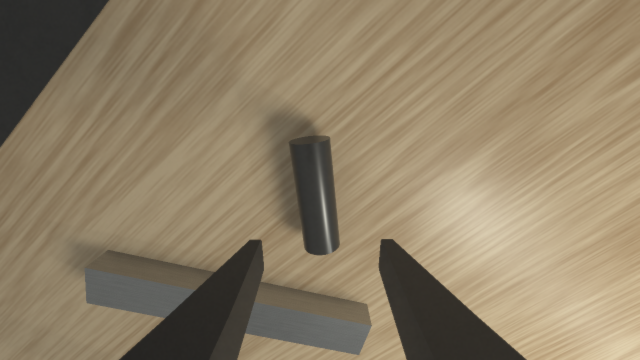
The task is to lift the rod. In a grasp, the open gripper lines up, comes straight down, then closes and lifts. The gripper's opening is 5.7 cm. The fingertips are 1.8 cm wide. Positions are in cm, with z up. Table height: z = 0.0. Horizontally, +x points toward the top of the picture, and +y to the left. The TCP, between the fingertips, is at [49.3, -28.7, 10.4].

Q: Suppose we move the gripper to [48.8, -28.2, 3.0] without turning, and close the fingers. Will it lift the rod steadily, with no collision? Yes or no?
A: No
